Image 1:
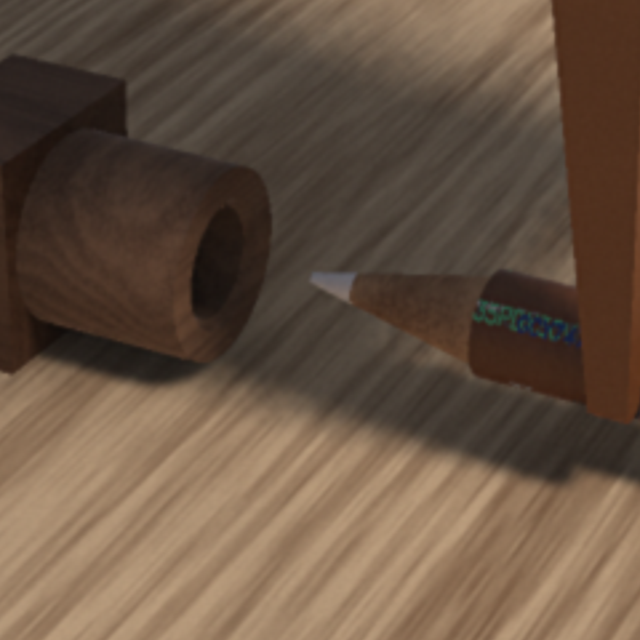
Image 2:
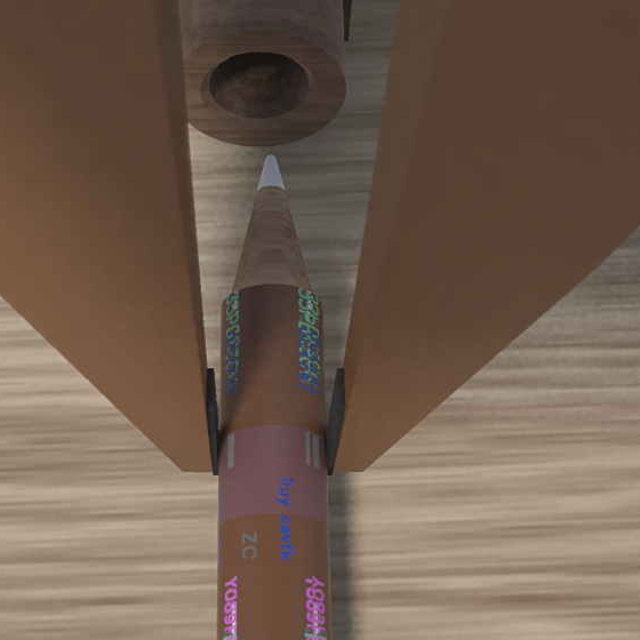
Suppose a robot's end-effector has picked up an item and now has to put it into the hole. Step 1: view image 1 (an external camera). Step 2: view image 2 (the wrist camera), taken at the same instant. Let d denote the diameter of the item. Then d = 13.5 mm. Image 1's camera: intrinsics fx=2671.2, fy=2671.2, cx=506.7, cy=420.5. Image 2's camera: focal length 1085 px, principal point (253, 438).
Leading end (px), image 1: (313, 277)
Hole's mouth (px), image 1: (224, 265)
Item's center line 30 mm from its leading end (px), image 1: (536, 334)
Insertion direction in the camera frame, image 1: [-0.92, -0.24, 0.32]
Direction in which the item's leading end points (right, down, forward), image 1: [-0.92, -0.24, 0.32]
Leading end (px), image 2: (270, 157)
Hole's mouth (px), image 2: (259, 93)
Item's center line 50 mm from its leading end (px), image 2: (273, 495)
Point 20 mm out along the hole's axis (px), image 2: (259, 210)
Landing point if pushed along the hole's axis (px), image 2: (270, 91)
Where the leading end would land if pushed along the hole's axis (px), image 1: (230, 256)
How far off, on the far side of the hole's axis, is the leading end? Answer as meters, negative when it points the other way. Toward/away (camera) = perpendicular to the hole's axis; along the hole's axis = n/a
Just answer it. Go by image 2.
0.000
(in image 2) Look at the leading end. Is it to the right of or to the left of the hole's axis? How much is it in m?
Right, 0.002 m
